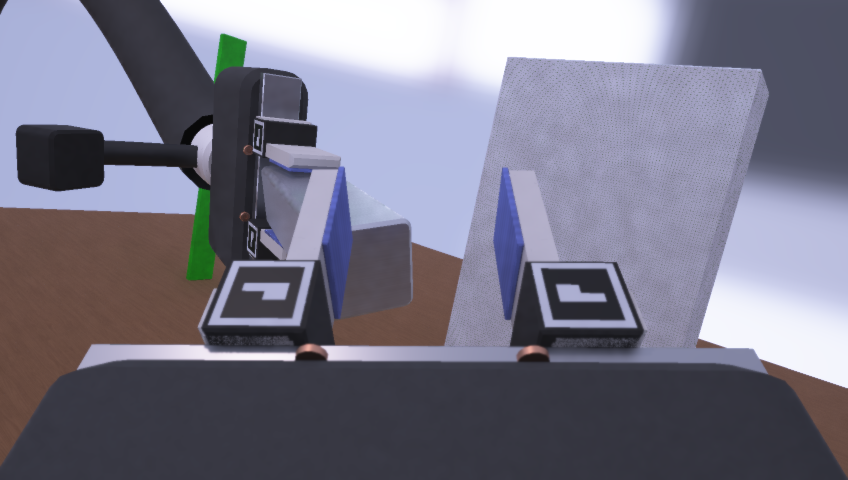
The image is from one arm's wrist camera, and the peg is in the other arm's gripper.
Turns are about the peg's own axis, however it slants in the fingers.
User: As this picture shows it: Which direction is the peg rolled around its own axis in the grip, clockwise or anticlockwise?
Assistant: Anticlockwise
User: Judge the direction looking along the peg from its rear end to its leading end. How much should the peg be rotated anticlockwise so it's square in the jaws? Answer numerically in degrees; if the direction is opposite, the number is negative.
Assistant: +10
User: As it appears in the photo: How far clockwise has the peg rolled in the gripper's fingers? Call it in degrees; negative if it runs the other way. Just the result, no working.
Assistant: -10
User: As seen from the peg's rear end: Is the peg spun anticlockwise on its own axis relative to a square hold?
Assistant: No
